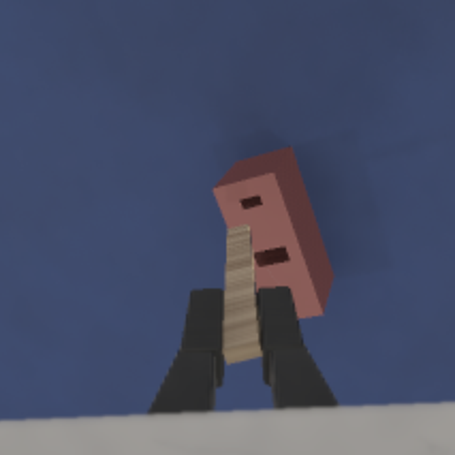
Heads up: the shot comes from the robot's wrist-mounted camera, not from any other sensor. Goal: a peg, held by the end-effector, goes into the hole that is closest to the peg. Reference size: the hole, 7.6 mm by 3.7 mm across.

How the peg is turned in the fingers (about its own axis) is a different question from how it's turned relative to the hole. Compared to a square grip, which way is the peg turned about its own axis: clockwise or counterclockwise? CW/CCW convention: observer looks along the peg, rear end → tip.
counterclockwise
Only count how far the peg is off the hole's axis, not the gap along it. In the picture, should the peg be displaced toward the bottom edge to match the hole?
No
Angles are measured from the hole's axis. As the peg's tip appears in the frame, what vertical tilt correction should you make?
Tip tilted up
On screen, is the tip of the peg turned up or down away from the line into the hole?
down
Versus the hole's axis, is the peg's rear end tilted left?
no
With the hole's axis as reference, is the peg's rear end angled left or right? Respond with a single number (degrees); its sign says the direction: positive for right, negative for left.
17
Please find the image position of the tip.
(239, 231)
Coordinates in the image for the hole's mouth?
(251, 202)
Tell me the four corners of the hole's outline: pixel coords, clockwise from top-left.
(239, 200), (259, 195), (262, 204), (243, 209)
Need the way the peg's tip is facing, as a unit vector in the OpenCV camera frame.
[-0.06, -0.37, 0.93]
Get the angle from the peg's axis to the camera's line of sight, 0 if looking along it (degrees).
17 deg
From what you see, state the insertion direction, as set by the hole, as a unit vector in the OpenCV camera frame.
[0.23, -0.49, 0.84]
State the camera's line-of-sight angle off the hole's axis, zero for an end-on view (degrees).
27 deg
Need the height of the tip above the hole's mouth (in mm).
19 mm
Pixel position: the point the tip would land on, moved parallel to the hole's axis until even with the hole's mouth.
(253, 209)
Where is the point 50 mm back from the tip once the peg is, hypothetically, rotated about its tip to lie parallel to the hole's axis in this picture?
(184, 313)
